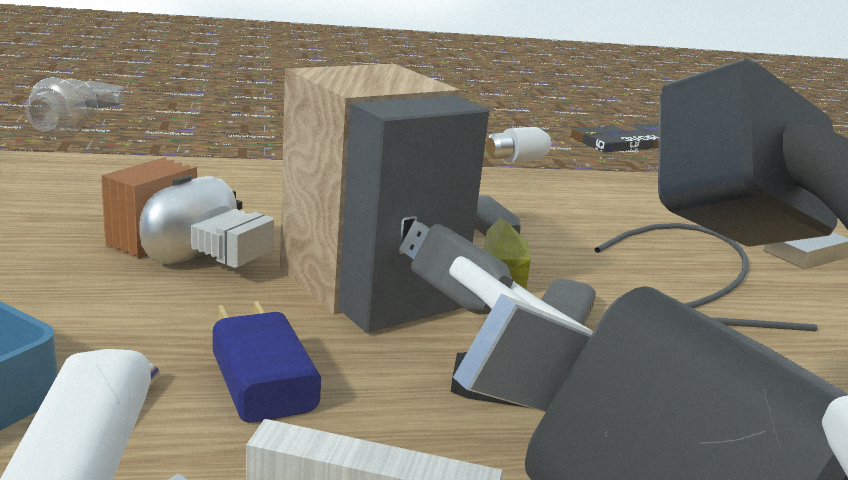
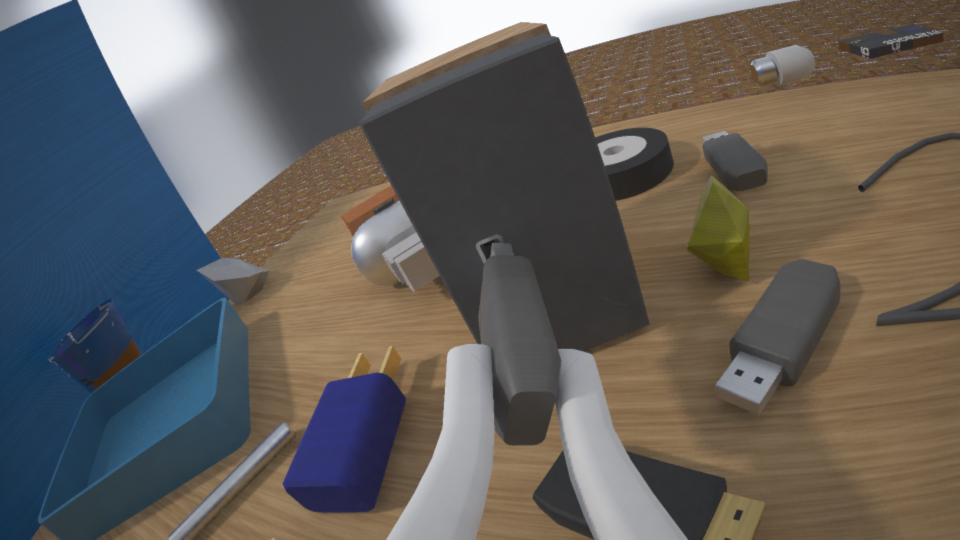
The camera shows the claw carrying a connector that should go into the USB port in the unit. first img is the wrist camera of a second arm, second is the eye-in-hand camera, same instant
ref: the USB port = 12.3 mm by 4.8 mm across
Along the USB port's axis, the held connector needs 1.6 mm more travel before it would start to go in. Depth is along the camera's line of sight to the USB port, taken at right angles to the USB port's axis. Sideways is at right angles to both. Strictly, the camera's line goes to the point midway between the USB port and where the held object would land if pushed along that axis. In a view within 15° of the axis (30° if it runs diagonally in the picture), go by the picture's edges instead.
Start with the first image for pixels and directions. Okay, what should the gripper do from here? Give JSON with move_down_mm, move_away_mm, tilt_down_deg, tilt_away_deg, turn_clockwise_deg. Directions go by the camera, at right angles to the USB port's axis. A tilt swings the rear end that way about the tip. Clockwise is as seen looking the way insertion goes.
{"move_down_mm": 0.1, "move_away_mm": 0.0, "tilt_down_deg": 0, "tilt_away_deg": -1, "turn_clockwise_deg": -28}

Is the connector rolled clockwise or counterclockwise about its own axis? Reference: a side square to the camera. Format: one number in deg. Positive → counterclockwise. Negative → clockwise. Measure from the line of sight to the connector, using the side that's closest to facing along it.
8
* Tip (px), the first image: (410, 236)
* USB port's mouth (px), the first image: (408, 234)
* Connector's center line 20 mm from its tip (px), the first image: (443, 258)
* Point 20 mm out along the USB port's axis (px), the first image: (440, 256)
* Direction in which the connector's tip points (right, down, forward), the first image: [-0.58, -0.38, 0.72]
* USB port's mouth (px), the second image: (498, 262)
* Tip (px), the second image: (498, 264)
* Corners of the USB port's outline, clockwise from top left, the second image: (479, 245), (497, 237), (516, 278), (498, 285)
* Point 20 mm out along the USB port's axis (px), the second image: (506, 308)
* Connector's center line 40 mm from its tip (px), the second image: (521, 380)
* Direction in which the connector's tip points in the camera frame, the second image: [-0.06, -0.50, 0.86]
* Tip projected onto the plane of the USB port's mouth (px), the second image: (498, 261)
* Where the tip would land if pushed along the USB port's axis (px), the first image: (408, 234)
